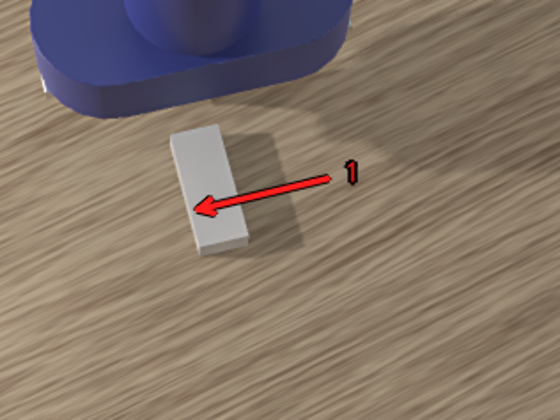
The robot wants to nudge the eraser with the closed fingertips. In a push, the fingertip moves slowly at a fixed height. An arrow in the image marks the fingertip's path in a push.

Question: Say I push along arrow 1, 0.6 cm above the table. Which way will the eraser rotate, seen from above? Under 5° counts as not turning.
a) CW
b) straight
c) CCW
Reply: a
